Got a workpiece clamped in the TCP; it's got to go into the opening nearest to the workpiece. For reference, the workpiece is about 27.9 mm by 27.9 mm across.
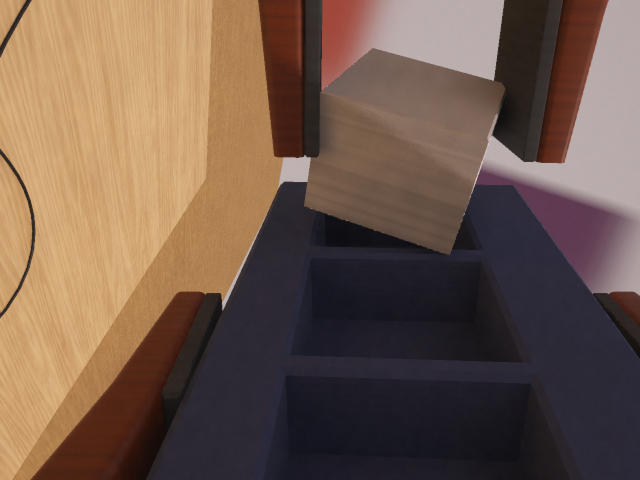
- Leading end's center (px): (395, 196)
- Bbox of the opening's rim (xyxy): [313, 191, 478, 248]
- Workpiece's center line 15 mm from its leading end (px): (412, 128)
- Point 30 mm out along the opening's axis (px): (398, 67)
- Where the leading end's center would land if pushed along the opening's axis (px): (393, 222)

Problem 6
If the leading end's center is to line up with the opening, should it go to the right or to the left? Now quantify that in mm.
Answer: 0.4 mm left

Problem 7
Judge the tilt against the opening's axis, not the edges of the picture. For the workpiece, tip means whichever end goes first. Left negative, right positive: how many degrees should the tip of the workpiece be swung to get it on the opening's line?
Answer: 10°

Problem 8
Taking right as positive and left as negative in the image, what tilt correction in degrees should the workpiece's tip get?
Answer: 10°

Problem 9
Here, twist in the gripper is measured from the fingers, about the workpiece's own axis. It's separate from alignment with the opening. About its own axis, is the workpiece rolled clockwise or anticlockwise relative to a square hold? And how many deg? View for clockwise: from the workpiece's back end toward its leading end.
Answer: 21° clockwise

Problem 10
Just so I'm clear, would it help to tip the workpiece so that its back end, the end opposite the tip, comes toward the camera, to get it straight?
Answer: No

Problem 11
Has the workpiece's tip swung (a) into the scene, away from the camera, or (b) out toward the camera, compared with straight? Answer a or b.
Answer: a

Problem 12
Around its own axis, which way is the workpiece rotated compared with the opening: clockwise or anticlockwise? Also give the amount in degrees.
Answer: 16° clockwise

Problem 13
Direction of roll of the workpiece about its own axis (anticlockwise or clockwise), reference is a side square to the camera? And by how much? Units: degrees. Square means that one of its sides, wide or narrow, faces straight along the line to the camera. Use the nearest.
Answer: 8° clockwise

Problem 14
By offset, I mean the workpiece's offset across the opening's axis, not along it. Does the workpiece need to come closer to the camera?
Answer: No.
